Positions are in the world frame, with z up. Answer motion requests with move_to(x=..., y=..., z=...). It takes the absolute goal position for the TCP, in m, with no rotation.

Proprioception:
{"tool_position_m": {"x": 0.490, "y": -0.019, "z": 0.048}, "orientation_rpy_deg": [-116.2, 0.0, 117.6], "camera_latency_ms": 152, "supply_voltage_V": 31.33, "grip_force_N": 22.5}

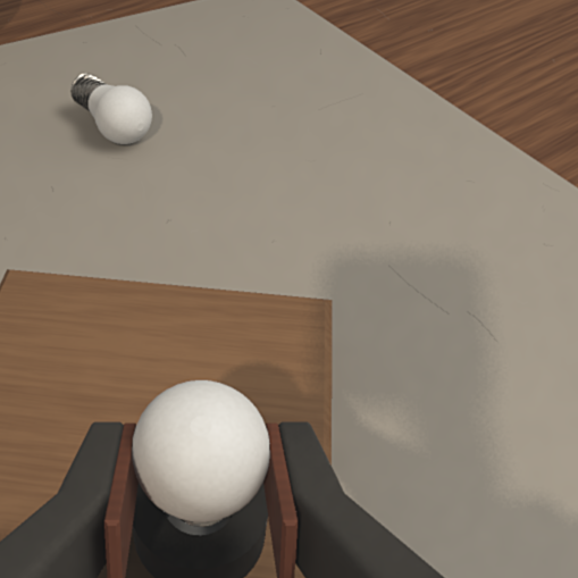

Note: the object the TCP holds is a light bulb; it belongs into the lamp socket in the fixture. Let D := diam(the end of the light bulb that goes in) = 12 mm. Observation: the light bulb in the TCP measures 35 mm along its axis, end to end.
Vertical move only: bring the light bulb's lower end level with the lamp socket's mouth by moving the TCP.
move_to(x=0.490, y=-0.019, z=0.046)

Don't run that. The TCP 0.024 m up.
move_to(x=0.490, y=-0.019, z=0.072)
